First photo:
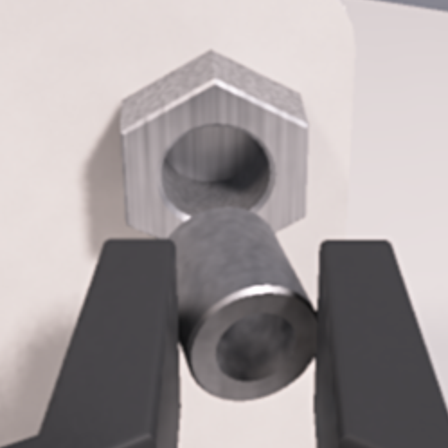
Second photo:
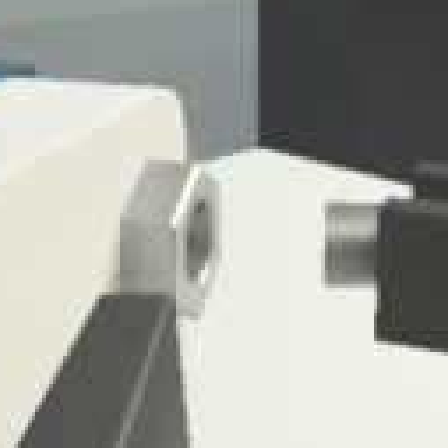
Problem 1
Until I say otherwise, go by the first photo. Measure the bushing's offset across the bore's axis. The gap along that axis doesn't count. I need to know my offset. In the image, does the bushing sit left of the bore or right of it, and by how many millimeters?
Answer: Left of it, 0.7 mm
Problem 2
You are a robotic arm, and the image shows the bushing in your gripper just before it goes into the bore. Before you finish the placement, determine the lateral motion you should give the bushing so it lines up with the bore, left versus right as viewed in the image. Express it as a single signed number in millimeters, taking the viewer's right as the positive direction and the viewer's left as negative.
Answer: +0.7 mm
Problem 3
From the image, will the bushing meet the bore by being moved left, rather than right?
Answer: No
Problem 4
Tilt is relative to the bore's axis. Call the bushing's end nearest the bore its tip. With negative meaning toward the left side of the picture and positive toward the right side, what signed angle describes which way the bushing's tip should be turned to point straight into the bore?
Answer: +11°
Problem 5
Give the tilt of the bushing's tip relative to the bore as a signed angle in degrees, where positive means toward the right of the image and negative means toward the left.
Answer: -11°
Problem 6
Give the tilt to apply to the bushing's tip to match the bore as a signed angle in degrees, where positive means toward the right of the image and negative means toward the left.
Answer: +11°
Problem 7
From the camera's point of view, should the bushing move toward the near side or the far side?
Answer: Toward the far side.
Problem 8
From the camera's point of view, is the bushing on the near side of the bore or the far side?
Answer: The near side.
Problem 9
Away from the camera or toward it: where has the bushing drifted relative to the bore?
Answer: Toward it
